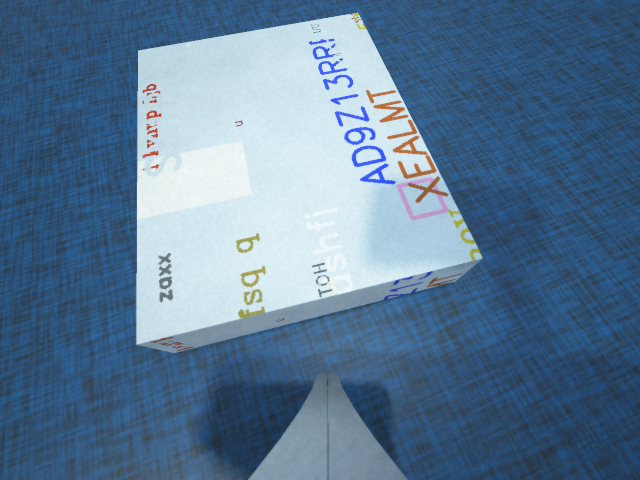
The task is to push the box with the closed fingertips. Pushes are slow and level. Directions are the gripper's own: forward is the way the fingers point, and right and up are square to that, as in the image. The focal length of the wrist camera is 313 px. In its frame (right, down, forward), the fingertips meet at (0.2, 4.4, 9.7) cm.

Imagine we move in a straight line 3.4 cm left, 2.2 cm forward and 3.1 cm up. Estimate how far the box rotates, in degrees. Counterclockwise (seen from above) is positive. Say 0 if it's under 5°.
-12
